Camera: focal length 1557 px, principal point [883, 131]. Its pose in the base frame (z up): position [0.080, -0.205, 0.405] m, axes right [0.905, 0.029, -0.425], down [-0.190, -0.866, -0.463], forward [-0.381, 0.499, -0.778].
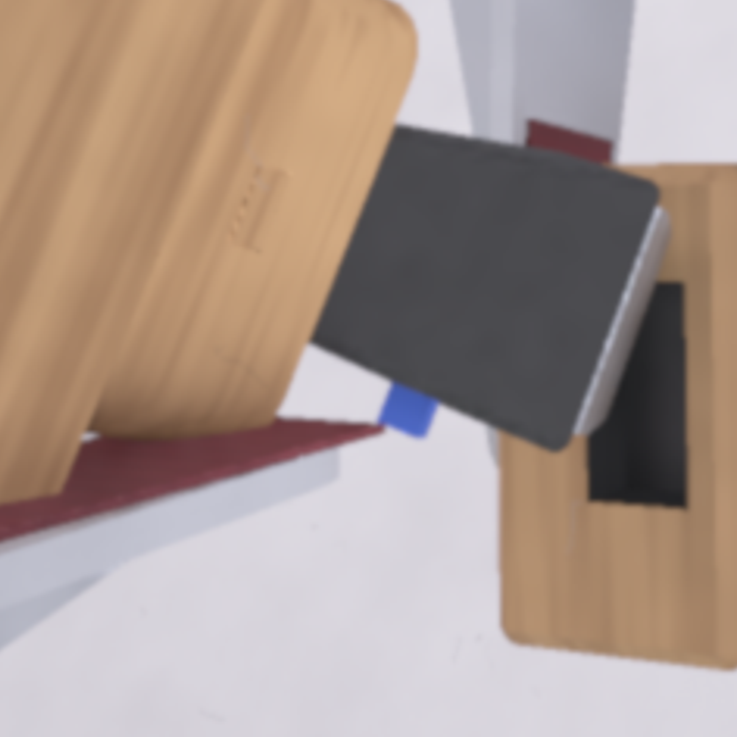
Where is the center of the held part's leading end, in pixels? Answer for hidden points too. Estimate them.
[599, 311]
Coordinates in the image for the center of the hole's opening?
[635, 393]
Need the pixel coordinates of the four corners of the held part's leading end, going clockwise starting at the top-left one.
[594, 208], [672, 233], [605, 418], [527, 387]
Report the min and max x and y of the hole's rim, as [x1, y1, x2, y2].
[583, 280, 688, 510]
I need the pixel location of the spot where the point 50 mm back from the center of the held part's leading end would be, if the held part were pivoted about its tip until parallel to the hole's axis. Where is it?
[72, 395]
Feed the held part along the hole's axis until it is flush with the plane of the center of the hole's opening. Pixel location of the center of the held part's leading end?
[626, 306]
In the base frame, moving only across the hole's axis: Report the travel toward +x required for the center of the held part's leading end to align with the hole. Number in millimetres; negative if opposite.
0
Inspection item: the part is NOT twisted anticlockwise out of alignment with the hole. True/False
True
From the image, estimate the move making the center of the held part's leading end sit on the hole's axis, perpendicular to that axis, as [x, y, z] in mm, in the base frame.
[-0.5, -6.5, -3.3]
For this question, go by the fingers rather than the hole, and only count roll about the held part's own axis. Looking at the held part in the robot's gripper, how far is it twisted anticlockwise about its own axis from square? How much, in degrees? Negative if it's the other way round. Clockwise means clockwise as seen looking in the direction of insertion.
-15
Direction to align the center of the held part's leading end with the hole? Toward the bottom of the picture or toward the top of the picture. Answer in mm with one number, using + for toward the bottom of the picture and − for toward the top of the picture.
+7
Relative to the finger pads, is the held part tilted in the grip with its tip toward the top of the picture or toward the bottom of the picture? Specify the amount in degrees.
down, 16°
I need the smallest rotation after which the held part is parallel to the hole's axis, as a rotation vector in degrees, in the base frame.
[15, -2, -1]
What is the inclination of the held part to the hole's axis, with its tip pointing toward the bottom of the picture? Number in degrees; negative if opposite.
+14
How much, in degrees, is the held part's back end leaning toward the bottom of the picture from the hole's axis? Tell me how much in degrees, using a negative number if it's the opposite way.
-14
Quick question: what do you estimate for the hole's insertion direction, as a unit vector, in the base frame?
[0.00, 0.46, -0.89]
